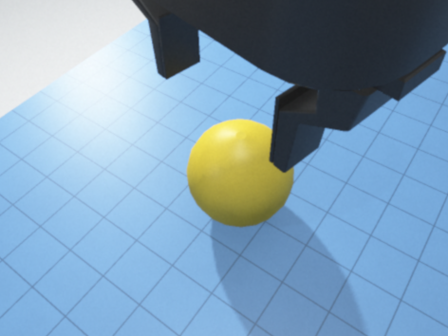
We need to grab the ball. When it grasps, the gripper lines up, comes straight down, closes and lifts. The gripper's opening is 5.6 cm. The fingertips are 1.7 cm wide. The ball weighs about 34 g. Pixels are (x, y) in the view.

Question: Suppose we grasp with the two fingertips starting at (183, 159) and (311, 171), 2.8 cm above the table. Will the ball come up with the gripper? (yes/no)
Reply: yes
